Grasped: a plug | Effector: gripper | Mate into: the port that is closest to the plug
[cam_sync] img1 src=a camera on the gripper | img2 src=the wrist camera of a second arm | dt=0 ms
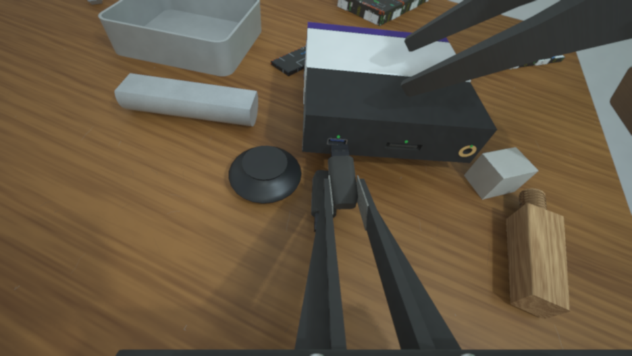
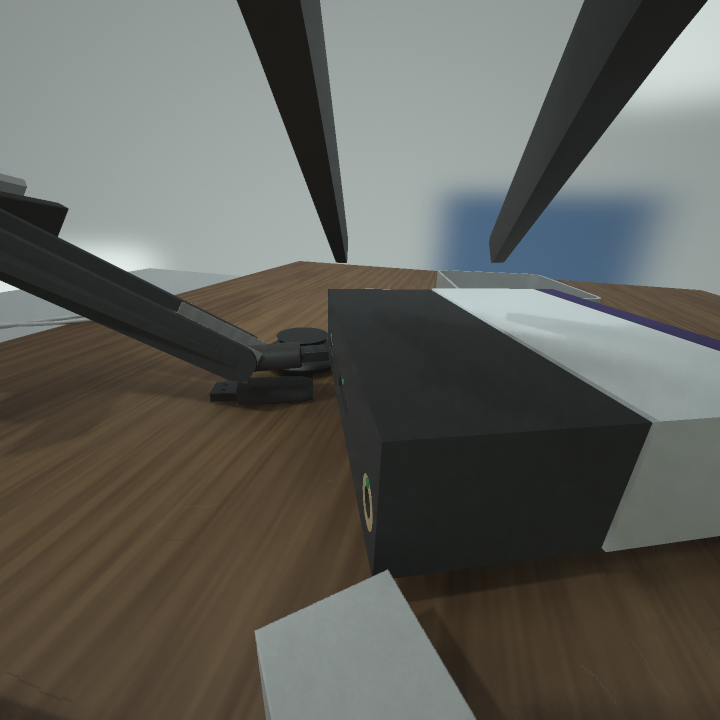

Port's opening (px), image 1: (337,142)
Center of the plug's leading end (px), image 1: (339,146)
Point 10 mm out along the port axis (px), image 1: (337,152)
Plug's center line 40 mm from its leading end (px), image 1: (344,195)
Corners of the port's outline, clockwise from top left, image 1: (328,138), (346,140), (345,145), (327,143)
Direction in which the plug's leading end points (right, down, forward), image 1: [-0.03, -0.82, 0.57]
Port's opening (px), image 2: (331,346)
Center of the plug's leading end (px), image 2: (327,352)
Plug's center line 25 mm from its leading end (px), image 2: (271,356)
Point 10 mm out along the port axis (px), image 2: (309,347)
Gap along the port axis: 2.2 mm
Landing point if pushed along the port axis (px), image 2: (332,351)
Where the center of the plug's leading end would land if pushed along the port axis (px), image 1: (338,144)

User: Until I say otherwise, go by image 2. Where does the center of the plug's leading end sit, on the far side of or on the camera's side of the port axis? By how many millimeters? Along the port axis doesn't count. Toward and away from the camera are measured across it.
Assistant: Camera's side, 0.8 mm

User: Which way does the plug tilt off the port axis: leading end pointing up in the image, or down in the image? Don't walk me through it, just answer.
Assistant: Up

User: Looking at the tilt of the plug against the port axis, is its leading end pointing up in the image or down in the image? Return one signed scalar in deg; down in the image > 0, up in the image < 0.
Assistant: -3

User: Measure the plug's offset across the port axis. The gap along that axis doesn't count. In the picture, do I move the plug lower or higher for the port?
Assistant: Move it higher in the picture.

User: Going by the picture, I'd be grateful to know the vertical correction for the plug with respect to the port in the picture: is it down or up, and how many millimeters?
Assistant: Up, 2.5 mm
